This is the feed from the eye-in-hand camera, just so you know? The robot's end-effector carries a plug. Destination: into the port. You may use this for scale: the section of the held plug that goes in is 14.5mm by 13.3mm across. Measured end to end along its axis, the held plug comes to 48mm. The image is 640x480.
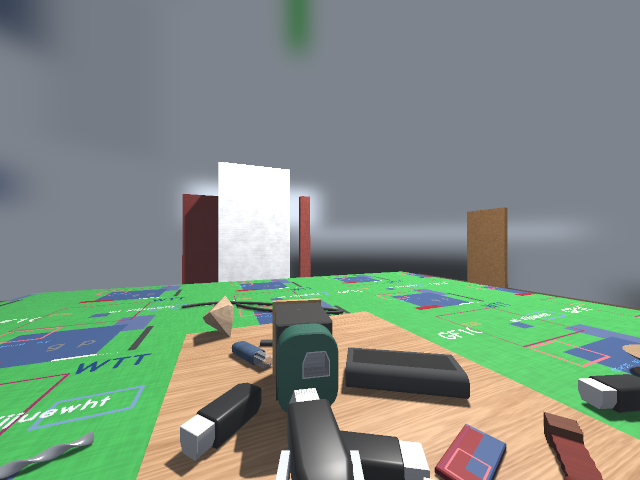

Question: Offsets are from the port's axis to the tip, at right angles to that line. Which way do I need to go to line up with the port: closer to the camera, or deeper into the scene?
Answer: Closer to the camera.

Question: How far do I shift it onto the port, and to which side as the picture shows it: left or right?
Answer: 11.2 mm to the right

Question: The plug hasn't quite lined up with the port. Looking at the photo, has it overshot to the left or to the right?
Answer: It has overshot to the left.

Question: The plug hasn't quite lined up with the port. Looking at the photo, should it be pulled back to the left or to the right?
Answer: It should be pulled back to the right.
